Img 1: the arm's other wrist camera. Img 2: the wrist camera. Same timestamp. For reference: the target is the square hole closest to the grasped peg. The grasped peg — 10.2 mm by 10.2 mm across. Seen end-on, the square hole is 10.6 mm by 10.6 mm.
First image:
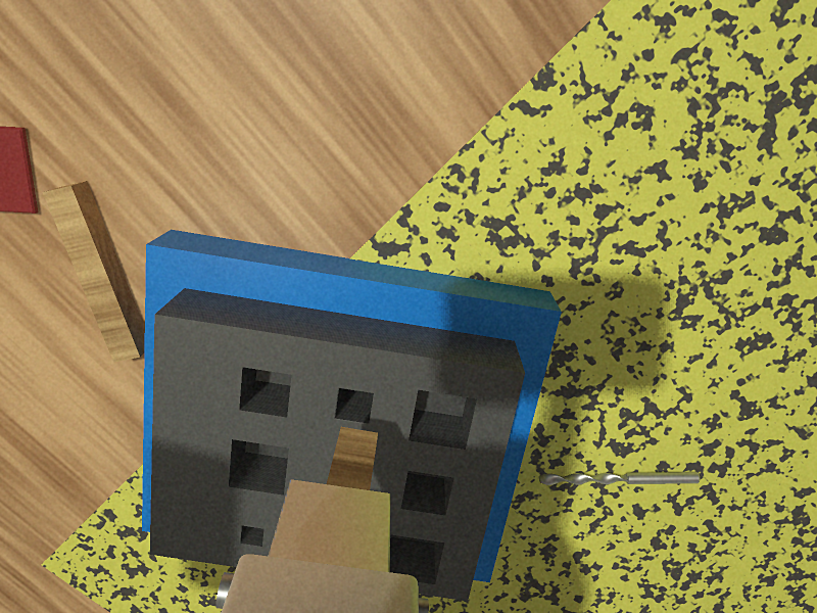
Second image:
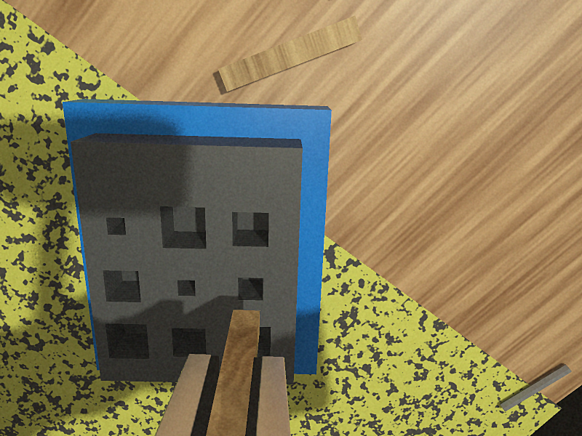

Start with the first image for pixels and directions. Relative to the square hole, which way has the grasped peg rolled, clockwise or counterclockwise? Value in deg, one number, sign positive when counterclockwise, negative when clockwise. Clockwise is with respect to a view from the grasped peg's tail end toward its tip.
-1
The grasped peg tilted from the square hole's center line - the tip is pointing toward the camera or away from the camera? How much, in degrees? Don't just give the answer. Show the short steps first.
If it were straight, the grasped peg would be seen about 33° from end-on
It's seen about 33° from end-on
Its tail end leans 33 - 33 = 0°
Final answer: 0°
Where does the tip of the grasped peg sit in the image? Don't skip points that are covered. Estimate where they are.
[356, 445]
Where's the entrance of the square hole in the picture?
[354, 406]
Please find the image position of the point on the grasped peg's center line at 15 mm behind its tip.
[350, 478]
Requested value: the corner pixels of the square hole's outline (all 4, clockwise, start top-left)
[338, 388], [373, 393], [368, 424], [334, 418]
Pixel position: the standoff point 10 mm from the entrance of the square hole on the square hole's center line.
[350, 423]
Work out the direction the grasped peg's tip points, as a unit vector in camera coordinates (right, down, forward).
[0.03, -0.34, 0.94]
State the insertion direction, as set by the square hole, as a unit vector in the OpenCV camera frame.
[0.03, -0.35, 0.94]
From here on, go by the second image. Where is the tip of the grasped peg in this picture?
[246, 321]
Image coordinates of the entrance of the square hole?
[250, 289]
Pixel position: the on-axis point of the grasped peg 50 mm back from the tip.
[231, 417]
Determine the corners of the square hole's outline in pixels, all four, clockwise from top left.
[237, 278], [262, 278], [262, 300], [238, 300]
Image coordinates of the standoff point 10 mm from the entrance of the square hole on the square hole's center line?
[248, 301]
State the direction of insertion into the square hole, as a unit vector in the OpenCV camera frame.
[-0.01, -0.32, 0.95]
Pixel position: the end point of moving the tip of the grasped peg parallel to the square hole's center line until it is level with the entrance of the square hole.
[250, 295]
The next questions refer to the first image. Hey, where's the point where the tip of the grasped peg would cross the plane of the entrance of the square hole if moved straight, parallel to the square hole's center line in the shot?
[363, 407]
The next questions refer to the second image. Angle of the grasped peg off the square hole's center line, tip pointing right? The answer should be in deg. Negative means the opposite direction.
0
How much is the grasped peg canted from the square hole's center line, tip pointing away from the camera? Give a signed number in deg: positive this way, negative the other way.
0
